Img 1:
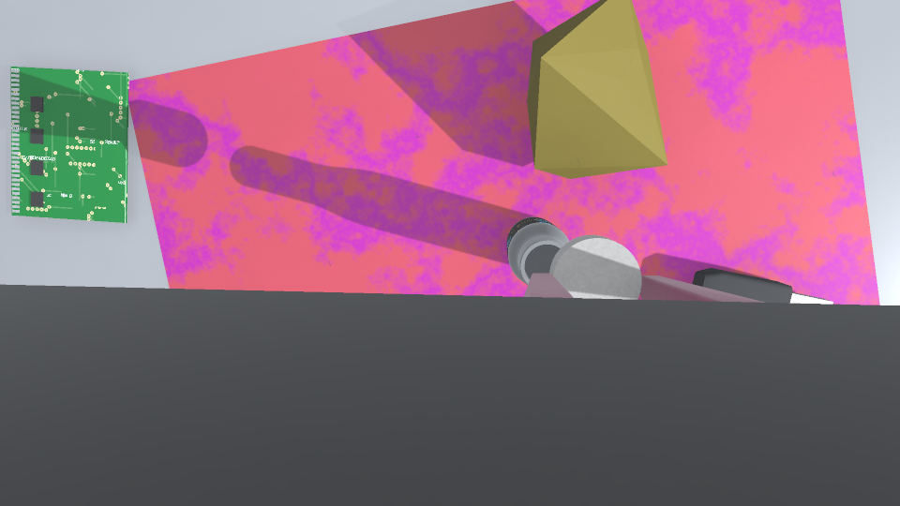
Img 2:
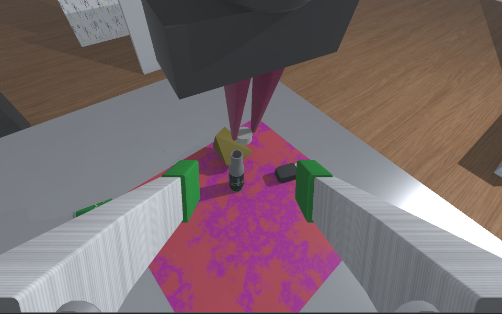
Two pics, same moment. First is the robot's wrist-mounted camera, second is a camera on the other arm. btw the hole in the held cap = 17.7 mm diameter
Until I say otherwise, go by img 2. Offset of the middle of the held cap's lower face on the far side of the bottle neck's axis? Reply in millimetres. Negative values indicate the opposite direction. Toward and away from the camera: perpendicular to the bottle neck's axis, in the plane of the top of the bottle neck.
6
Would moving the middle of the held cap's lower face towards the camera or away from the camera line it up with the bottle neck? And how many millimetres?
6 mm towards
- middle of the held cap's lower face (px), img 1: x=590, y=275
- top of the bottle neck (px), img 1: x=546, y=266
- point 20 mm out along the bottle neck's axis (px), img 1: x=551, y=275
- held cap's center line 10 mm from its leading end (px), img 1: x=596, y=281
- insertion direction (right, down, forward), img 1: [0.07, -0.10, 0.99]
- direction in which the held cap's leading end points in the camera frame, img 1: [0.07, -0.10, 0.99]
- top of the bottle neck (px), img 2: x=236, y=154
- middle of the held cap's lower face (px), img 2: x=243, y=138
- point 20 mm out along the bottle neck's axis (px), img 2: x=236, y=144
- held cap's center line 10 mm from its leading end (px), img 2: x=243, y=133
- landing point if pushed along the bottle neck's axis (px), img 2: x=242, y=151
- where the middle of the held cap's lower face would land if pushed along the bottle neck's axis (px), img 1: x=579, y=265
